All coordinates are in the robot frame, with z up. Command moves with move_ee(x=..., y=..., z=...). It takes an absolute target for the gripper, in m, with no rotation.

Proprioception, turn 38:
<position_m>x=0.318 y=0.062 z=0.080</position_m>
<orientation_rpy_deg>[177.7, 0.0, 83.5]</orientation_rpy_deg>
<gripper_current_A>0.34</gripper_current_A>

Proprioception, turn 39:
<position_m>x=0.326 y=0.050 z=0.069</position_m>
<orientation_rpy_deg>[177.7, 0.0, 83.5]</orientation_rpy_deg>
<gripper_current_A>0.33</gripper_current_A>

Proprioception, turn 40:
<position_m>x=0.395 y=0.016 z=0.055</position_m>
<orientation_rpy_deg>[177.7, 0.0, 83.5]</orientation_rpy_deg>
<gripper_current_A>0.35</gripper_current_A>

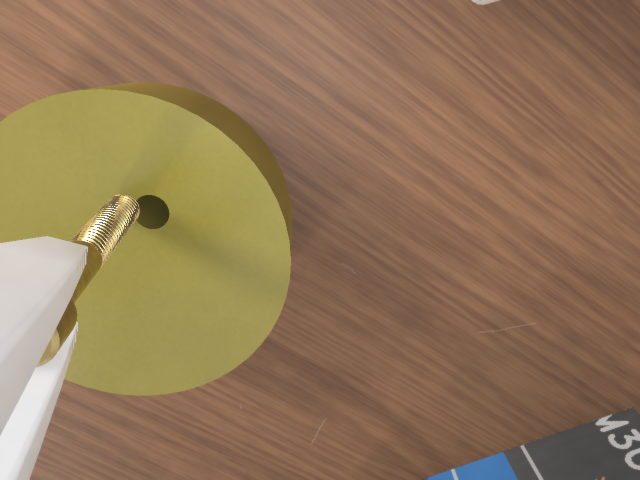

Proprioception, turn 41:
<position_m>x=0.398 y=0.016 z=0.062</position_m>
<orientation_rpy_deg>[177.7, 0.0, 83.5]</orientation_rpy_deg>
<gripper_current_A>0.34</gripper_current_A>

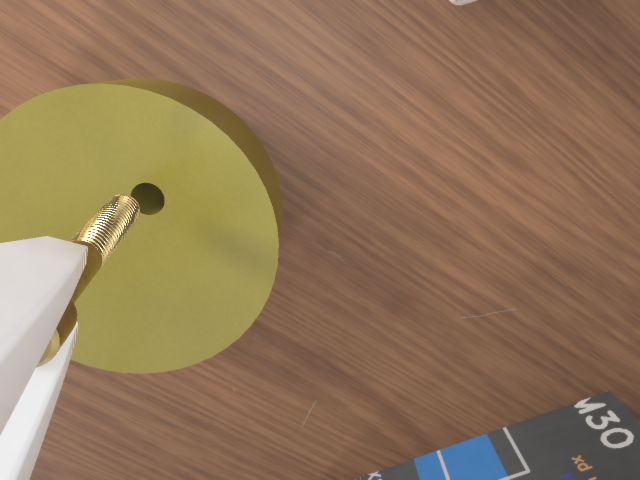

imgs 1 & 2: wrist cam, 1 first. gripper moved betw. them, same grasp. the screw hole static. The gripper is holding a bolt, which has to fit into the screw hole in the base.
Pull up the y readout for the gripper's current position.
0.016 m

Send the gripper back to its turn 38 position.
move_ee(x=0.318, y=0.062, z=0.080)

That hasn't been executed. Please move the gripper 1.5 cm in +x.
move_ee(x=0.413, y=0.016, z=0.062)
